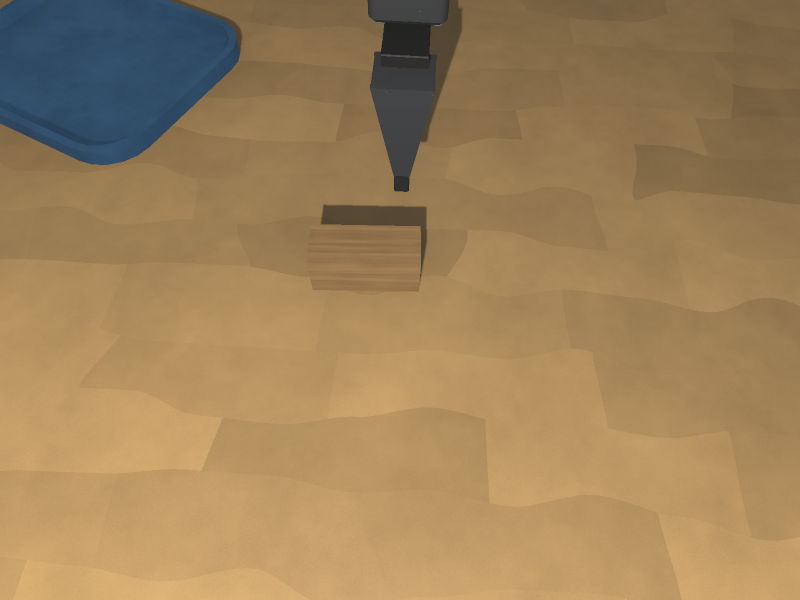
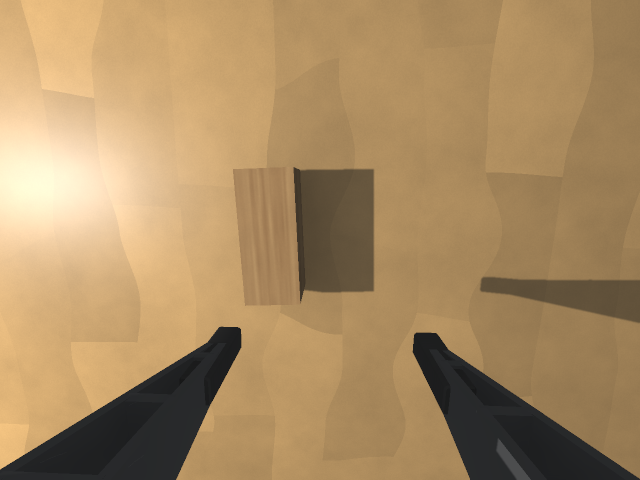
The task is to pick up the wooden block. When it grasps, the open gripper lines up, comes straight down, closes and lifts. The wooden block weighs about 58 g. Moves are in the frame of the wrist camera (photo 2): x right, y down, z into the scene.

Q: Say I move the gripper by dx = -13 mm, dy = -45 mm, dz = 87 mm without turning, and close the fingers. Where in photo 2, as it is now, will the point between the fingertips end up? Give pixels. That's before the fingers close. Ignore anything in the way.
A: (304, 227)

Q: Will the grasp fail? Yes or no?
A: Yes
